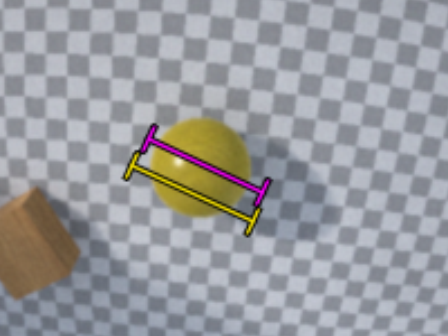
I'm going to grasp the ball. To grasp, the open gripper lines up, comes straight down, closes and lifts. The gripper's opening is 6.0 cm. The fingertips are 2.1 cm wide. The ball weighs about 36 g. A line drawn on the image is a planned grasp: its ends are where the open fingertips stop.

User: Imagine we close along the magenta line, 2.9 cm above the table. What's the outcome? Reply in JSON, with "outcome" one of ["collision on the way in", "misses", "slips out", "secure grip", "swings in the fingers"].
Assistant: {"outcome": "secure grip"}
